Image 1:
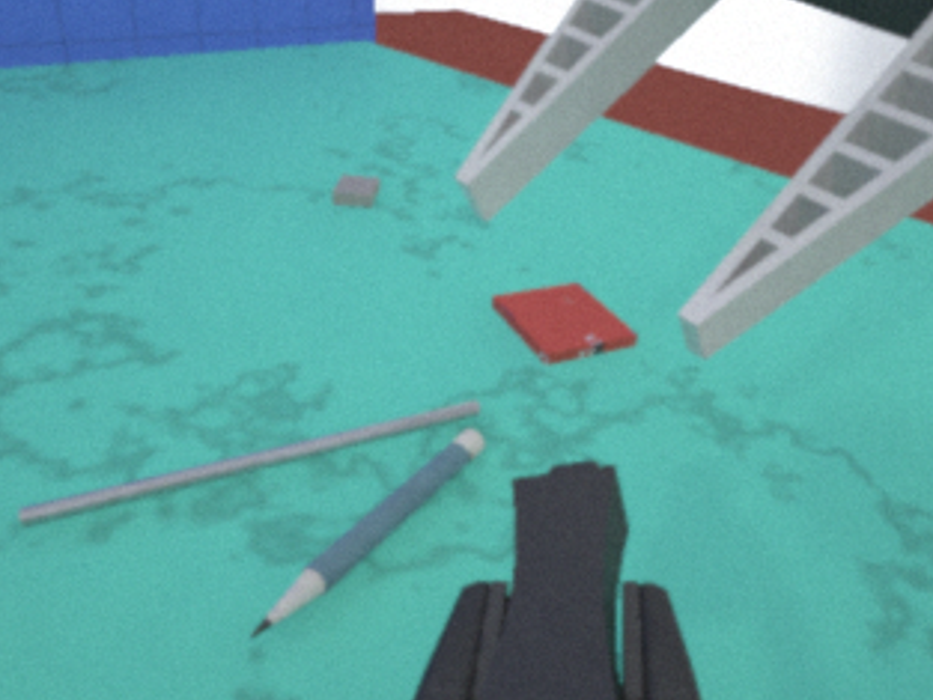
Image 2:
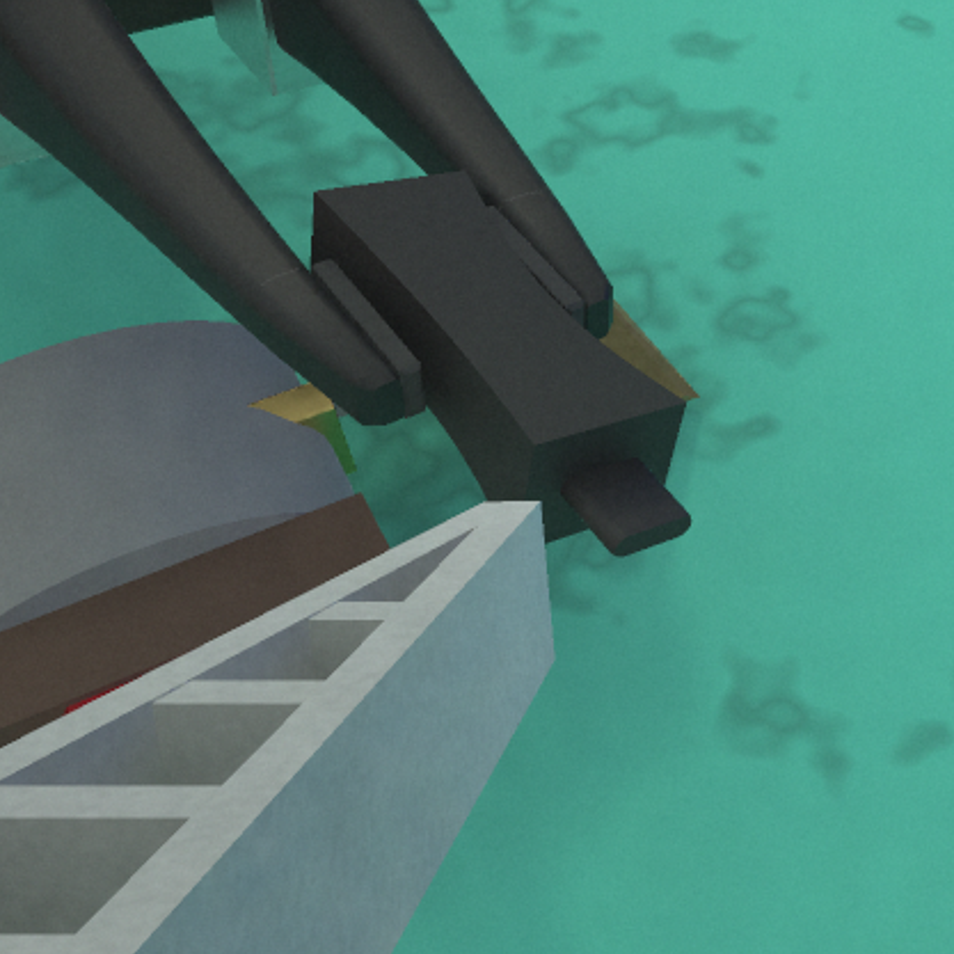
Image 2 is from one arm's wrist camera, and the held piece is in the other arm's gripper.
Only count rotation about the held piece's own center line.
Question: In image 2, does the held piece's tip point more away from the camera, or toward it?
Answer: toward
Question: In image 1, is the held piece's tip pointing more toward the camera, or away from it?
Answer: away
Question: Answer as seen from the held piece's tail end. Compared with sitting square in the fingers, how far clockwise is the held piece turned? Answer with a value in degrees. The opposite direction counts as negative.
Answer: -10.9
